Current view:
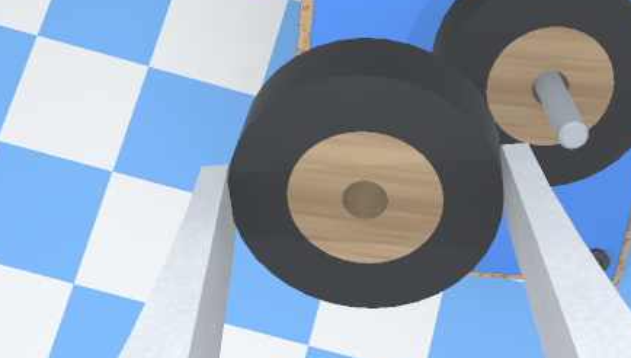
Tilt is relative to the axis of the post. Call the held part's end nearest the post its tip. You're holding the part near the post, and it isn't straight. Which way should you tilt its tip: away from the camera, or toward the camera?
away
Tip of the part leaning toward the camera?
Yes
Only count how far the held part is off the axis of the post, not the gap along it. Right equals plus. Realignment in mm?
32.1 mm
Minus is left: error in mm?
-32.1 mm
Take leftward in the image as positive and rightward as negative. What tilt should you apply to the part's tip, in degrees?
7°
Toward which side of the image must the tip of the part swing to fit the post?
Left
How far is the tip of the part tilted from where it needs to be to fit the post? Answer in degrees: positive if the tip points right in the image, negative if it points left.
+7°
